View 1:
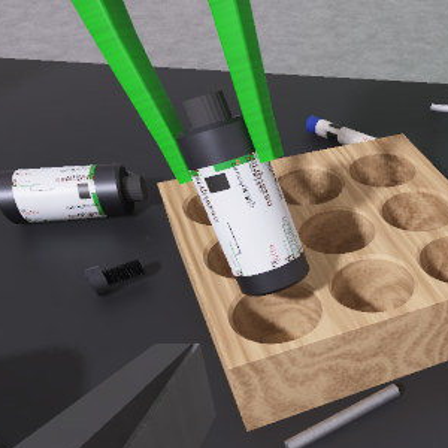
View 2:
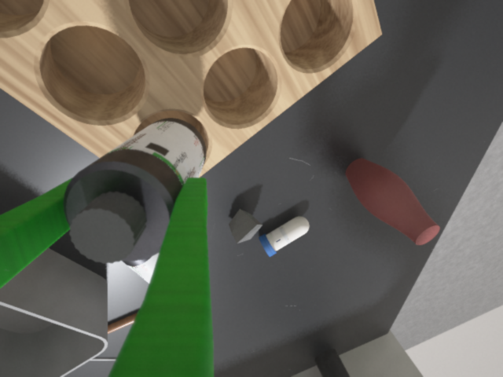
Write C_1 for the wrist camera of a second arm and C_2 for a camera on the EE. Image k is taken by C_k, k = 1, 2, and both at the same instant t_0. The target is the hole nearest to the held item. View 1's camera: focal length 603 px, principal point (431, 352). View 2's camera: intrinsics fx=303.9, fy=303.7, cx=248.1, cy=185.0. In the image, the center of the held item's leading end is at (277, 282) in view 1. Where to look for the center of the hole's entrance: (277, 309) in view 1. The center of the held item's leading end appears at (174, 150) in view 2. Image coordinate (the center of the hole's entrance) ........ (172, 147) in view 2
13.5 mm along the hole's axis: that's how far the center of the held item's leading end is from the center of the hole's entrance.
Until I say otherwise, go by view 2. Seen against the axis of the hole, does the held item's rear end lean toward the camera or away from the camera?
Toward
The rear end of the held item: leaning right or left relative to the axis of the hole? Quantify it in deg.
Left, 17 degrees
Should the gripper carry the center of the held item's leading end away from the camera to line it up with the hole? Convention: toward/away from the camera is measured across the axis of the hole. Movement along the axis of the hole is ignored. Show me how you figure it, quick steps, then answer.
View 2: leading end at (174, 150), hole at (172, 147)
View 1: leading end at (277, 282), hole at (277, 309)
Let g be the gap along the axis, d the offset away from view 2's camera, and s the offset to the right in view 2
s ≈ 0.8 mm
In view 2 it looks 1.6 mm out along the axis: 0.52 g + 0.85 d = 1.6
In view 1 it looks 14.0 mm out along the axis: 0.75 g - 0.64 d - 0.19 s = 14.0
Solving: g = 13.5 mm, d = -6.3 mm
Answer: Yes
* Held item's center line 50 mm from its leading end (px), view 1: (240, 190)
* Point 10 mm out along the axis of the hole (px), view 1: (274, 295)
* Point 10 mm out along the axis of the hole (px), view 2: (174, 156)
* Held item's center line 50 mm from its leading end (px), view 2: (148, 181)
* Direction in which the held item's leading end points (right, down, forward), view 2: [0.00, -0.38, 0.92]
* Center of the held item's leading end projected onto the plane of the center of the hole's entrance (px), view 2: (170, 138)
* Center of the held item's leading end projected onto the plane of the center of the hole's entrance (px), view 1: (280, 301)
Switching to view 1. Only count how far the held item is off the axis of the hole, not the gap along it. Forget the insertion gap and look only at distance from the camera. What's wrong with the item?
Too far from the camera.
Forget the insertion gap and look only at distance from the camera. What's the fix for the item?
Move it toward the camera.
